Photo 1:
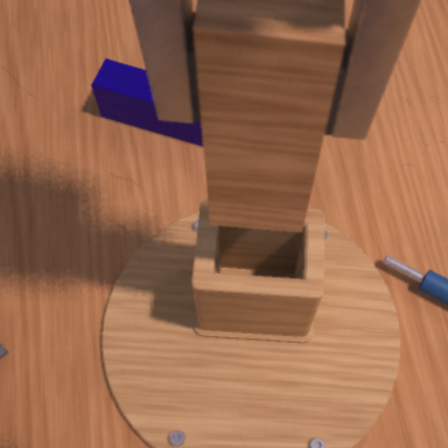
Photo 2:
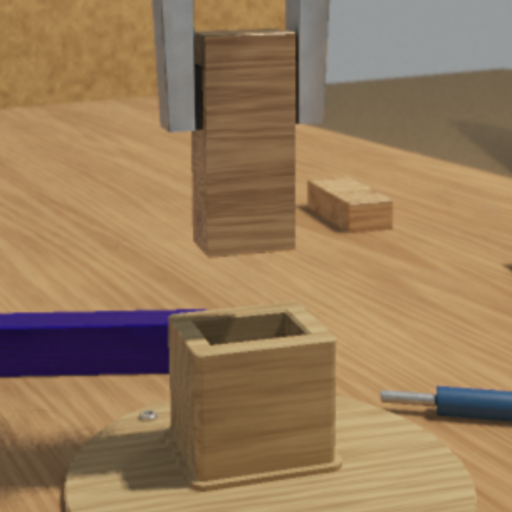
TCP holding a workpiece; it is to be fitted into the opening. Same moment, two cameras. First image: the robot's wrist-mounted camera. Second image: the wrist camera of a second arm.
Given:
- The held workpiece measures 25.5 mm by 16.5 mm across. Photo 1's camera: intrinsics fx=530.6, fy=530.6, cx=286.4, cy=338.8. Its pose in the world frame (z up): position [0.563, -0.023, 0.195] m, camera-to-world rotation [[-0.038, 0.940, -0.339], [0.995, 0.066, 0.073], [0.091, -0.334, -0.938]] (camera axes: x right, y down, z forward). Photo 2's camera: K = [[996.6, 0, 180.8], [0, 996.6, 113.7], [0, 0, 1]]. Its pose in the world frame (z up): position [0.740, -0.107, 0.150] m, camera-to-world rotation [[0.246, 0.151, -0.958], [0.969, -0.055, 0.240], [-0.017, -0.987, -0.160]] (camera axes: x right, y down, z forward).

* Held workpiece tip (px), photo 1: [258, 203]
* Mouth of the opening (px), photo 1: [260, 247]
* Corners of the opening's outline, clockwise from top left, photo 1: [218, 217], [305, 224], [304, 278], [213, 271]
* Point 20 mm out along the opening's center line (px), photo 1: [263, 212]
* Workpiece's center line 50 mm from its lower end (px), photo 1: [268, 55]
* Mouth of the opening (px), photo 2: [249, 326]
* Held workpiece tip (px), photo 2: [243, 246]
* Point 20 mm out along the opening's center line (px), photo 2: [249, 260]
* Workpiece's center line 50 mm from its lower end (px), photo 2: [241, 73]
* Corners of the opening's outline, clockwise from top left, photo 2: [192, 319], [284, 309], [309, 333], [211, 344]
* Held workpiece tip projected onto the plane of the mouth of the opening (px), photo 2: [243, 326]
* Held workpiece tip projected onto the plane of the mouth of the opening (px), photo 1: [255, 246]
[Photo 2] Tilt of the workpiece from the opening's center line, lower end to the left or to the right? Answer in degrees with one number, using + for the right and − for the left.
0
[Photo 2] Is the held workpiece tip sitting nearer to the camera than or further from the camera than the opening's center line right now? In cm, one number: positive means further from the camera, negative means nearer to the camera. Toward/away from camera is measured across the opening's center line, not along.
-0.05
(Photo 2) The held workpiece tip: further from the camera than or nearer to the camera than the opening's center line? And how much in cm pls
Nearer, 0.05 cm
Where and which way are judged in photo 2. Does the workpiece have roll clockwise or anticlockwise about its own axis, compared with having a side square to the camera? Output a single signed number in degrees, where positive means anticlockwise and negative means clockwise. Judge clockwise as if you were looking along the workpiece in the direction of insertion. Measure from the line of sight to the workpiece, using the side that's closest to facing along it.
+17
